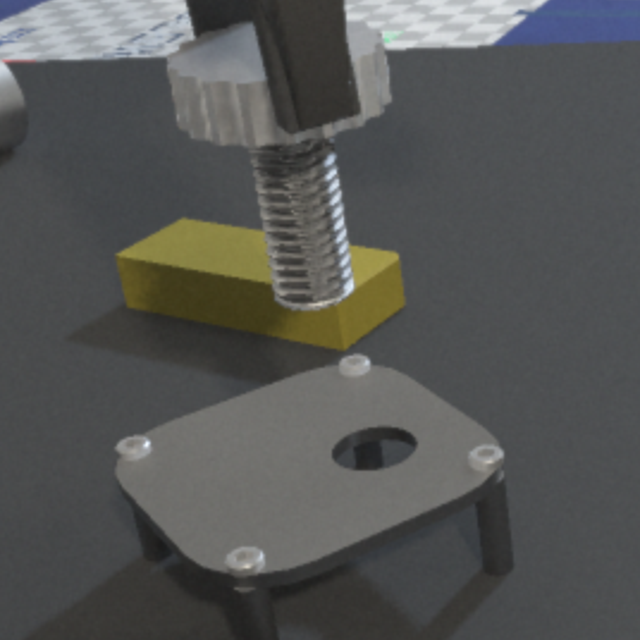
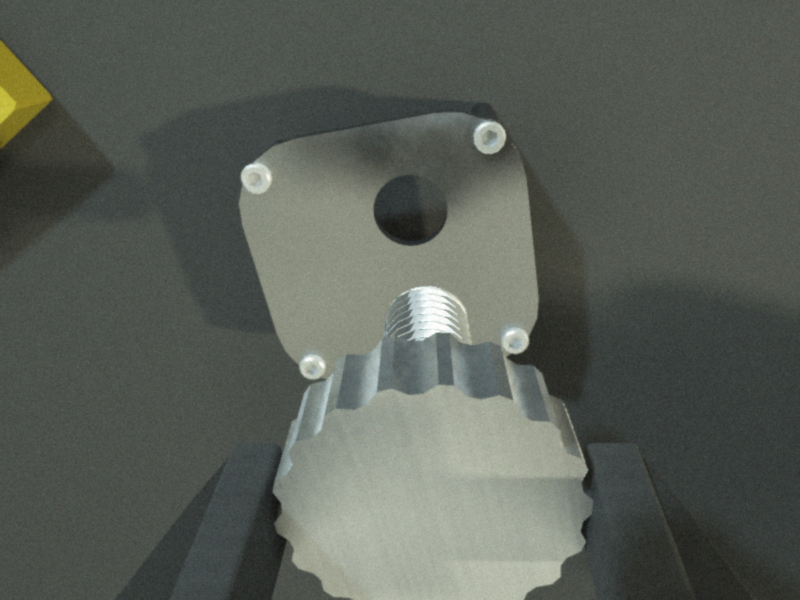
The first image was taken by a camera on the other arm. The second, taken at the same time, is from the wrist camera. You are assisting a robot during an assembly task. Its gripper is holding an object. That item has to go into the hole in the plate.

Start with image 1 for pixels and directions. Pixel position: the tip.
[314, 292]
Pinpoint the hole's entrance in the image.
[374, 448]
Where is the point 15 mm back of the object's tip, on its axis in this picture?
[299, 196]
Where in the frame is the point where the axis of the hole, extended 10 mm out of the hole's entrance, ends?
[366, 392]
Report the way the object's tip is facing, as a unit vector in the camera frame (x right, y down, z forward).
[0.06, 0.87, 0.50]
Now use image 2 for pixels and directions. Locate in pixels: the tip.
[426, 321]
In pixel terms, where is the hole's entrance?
[410, 211]
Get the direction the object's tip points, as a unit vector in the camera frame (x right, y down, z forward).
[0.03, -0.45, 0.89]
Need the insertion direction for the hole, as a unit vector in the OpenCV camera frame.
[0.06, -0.45, 0.89]
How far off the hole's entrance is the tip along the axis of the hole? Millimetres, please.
30.2 mm
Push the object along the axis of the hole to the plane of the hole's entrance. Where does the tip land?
[430, 243]
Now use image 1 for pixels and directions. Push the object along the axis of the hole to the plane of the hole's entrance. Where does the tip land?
[344, 469]
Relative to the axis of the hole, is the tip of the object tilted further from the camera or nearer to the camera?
further
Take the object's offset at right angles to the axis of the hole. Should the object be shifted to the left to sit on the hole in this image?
No
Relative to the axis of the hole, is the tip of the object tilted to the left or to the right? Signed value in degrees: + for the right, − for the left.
0
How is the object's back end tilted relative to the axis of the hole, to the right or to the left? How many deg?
0°
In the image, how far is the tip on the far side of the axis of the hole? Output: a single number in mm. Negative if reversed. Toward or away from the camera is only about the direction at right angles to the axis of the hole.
-5.1
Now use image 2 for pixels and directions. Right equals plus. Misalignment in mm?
4.1 mm
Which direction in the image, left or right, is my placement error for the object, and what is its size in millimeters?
Right, 4.1 mm
